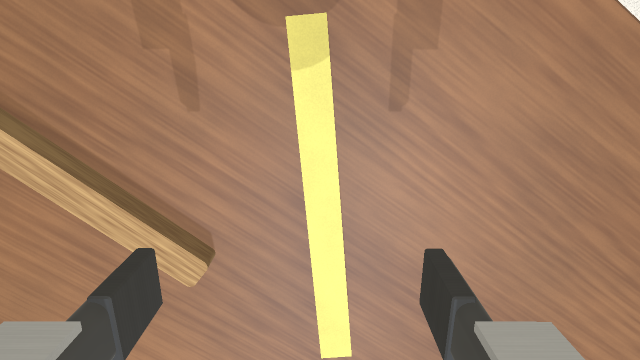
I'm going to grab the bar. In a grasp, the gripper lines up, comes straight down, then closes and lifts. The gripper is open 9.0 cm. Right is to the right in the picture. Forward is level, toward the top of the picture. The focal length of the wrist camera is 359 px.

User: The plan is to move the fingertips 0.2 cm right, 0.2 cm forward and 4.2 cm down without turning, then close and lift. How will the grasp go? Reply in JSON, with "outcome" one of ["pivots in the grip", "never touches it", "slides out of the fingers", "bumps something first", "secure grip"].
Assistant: {"outcome": "never touches it"}
